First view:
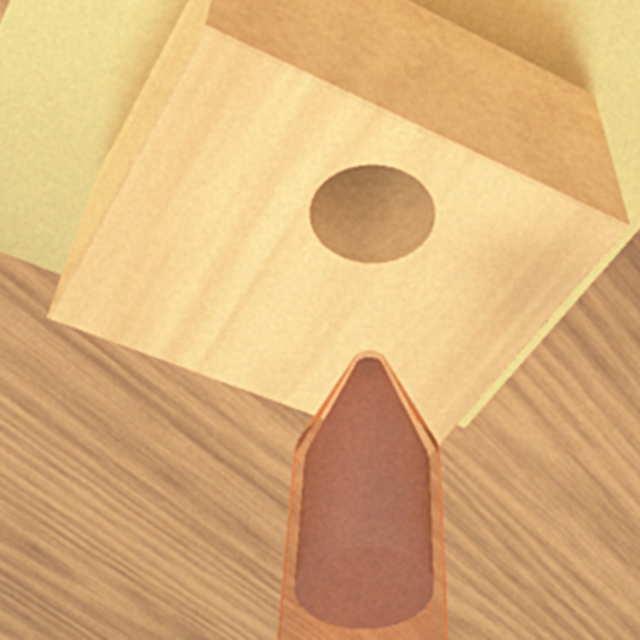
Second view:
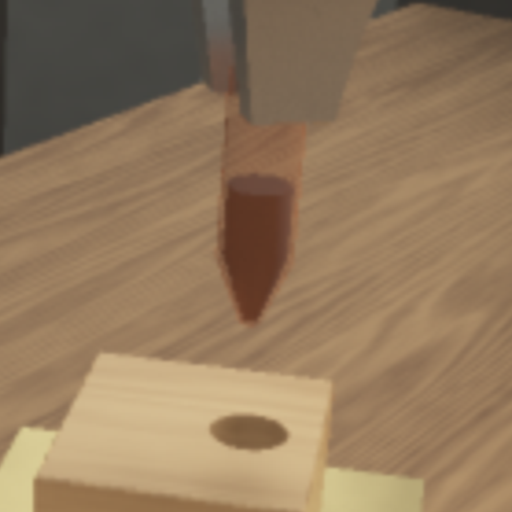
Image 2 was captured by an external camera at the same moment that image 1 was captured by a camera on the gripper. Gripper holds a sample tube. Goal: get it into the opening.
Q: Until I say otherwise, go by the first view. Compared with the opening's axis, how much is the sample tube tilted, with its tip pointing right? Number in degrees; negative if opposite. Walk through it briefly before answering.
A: Tip at [369, 362]
30 mm back along its center line: [364, 583]
If it were straight, that would be at [365, 583]
The difference has a component of 0.7 px left
At about 10.2 px/mm, that's 0.7 / 10.2 = 0.1 mm
Its back end leans asin(0.1 / 30) = 0° that way
=> 0
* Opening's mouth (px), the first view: [372, 215]
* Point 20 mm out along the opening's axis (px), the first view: [370, 316]
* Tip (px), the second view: [249, 323]
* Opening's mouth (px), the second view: [249, 432]
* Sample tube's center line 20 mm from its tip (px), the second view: [256, 233]
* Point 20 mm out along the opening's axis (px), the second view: [256, 347]
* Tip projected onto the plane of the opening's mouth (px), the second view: [240, 432]
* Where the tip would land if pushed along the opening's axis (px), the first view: [371, 226]
